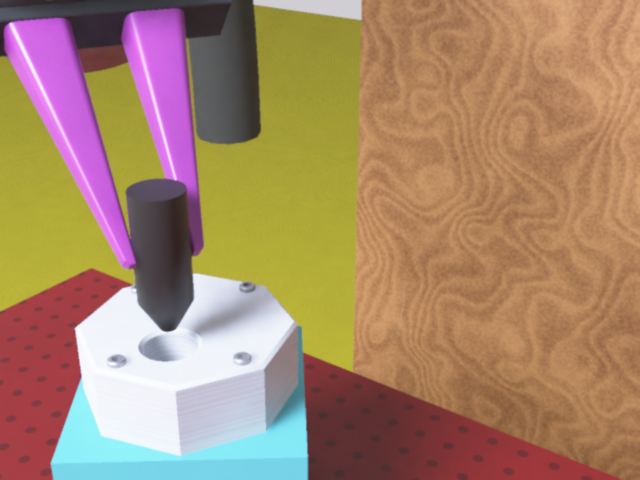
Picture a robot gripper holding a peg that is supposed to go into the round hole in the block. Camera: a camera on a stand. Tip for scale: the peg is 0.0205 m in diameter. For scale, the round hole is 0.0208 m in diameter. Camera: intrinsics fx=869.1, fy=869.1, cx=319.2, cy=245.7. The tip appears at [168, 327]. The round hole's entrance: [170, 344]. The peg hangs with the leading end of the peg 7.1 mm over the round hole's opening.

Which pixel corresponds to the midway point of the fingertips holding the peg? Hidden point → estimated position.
[164, 260]

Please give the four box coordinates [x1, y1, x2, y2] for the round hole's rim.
[141, 329, 198, 359]

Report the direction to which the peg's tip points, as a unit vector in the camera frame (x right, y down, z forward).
[0.00, 0.90, 0.44]

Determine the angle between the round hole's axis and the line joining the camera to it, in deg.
58 degrees

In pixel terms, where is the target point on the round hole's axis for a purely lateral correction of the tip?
[168, 327]

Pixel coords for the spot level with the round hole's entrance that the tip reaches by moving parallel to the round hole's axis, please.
[170, 344]

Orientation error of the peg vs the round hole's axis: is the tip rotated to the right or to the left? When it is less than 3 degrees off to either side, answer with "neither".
neither
